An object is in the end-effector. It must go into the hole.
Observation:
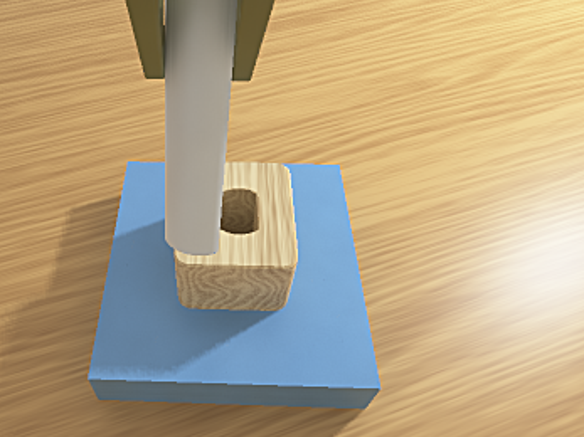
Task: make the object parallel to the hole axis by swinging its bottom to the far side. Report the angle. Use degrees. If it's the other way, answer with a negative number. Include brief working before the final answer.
If it were straight, the object would be seen about 38° from end-on
It's seen about 57° from end-on
Its top leans 57 - 38 = 19° to the far side, so its bottom points to the near side
So: 19
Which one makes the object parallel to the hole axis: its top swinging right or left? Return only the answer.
left
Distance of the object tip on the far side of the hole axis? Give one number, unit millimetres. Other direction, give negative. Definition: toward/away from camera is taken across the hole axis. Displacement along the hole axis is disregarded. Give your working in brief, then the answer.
Bottom at (198, 238), hole at (238, 210)
Gap along the axis ≈ 28.5 mm
Pushed straight in, it lands at (199, 281)
Its miss has a component of 72.2 px to the near side
Scale that way ≈ 1.84 px/mm
Offset = 72.2 / 1.84 = 39.2 mm
So: -39.2
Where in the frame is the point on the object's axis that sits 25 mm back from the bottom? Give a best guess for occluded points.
(201, 175)
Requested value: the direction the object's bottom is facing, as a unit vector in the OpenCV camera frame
[-0.04, 0.82, 0.57]
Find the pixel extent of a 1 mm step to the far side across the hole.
1.7
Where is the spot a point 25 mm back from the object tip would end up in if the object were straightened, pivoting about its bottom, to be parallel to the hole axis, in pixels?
(196, 190)
